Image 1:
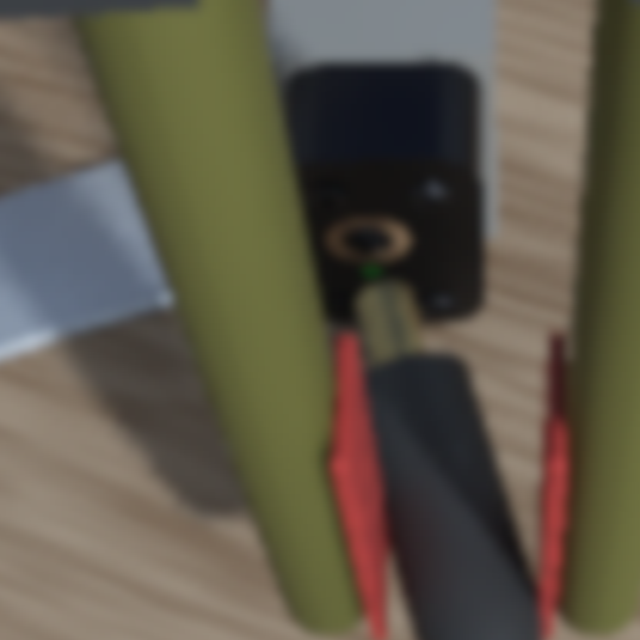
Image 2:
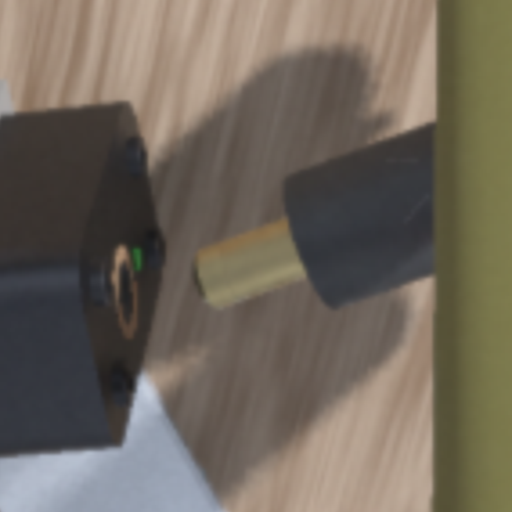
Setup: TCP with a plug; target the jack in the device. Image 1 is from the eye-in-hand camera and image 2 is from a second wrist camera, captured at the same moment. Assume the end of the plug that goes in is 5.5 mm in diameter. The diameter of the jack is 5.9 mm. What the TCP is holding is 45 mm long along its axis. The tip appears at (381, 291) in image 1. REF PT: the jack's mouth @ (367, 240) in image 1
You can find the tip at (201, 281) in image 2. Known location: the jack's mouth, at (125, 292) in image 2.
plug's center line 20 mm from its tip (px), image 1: (431, 462)
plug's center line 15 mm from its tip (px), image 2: (353, 226)
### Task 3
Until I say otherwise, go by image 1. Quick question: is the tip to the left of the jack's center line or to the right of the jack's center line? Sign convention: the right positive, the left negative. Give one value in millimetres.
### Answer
2
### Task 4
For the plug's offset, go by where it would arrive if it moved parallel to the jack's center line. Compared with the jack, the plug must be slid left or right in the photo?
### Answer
Left
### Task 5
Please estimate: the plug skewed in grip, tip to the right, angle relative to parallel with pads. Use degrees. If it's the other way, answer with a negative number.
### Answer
-15.6
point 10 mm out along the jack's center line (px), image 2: (231, 282)
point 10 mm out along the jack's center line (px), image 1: (364, 322)
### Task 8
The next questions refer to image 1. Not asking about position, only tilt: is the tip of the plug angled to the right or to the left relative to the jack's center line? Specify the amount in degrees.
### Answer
left, 15.6°
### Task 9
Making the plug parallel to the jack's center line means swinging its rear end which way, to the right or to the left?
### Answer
left
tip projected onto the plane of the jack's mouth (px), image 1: (383, 227)
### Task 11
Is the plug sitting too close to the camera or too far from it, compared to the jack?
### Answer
Too close
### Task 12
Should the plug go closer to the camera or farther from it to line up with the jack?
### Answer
Farther
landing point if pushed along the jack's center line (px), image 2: (117, 289)
